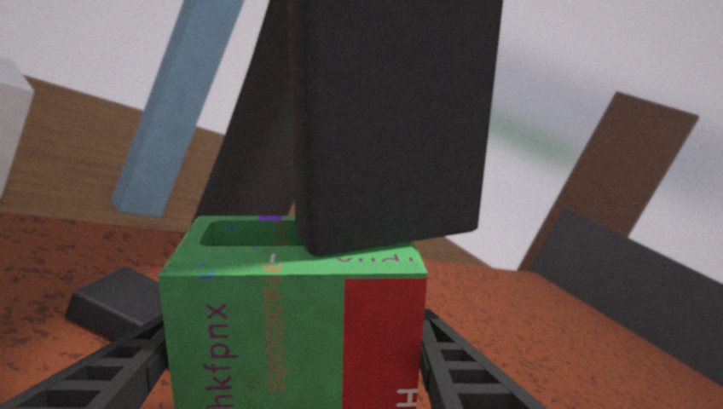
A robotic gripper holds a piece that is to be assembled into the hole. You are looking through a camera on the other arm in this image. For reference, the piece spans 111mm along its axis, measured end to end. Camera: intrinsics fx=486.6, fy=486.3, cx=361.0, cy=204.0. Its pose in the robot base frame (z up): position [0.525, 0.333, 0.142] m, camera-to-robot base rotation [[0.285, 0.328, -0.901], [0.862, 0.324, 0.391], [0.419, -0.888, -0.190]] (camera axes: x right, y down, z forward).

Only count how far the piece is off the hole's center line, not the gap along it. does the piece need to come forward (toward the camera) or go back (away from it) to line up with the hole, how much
back, 1 mm
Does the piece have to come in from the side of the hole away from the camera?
No
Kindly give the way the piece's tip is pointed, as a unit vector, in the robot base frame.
[-0.02, 0.43, -0.90]
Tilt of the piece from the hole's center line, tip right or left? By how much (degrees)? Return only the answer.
Right, 0.8 degrees
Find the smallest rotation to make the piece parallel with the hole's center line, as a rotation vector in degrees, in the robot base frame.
[-1, -1, 0]
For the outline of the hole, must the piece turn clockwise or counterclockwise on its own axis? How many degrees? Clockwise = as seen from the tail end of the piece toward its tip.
Clockwise, 17.4 degrees
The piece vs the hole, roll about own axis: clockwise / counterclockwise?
Counterclockwise
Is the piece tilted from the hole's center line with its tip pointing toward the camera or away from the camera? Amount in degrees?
Away, 1.3 degrees
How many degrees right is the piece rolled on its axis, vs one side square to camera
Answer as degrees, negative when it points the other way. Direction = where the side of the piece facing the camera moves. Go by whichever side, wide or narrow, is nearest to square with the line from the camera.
25.8
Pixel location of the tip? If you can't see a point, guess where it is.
(388, 232)
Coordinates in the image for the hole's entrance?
(298, 232)
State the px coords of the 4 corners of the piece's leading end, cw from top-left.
(298, 234), (448, 213), (475, 231), (313, 257)
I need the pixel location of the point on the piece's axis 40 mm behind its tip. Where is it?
(395, 50)
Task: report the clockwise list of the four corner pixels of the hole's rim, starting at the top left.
(211, 220), (384, 220), (393, 245), (196, 246)
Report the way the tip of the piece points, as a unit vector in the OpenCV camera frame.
[-0.02, 0.93, 0.36]
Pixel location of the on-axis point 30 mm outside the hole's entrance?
(296, 101)
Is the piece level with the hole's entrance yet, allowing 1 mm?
Yes
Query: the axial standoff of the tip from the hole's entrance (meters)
0.001 m
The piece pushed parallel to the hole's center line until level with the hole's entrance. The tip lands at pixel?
(388, 236)
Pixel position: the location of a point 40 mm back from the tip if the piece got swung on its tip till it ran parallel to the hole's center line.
(398, 50)
